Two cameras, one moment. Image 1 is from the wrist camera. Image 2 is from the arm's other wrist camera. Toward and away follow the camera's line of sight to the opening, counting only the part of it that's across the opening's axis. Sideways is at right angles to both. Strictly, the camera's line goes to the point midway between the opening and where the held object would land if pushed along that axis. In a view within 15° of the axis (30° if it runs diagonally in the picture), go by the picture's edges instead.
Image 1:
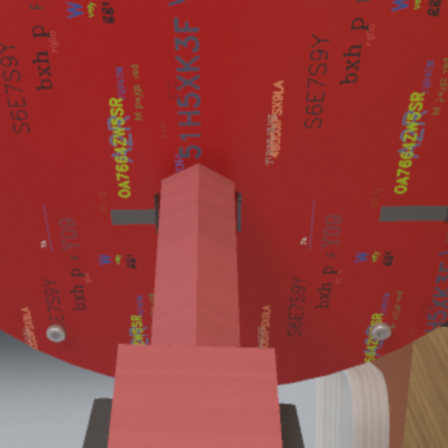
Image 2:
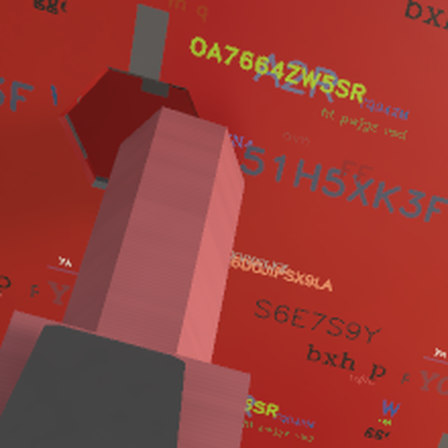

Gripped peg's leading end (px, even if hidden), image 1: (197, 196)
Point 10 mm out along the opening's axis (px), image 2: (124, 181)
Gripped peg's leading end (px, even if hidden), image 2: (184, 161)
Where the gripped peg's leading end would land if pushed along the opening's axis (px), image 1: (197, 189)
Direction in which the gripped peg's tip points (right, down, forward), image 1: [0.03, -0.71, 0.70]
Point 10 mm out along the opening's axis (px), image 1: (197, 247)
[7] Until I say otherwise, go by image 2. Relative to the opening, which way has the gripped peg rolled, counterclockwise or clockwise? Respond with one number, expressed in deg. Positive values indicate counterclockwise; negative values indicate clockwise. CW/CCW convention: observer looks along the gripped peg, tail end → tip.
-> -3
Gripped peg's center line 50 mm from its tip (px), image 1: (194, 399)
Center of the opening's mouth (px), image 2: (138, 138)
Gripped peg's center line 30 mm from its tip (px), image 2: (146, 306)
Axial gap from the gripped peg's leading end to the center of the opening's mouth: 2 mm
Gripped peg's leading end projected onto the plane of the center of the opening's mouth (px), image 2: (186, 151)
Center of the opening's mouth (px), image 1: (198, 214)
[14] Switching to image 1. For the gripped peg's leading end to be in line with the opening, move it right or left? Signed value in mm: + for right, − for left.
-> 0
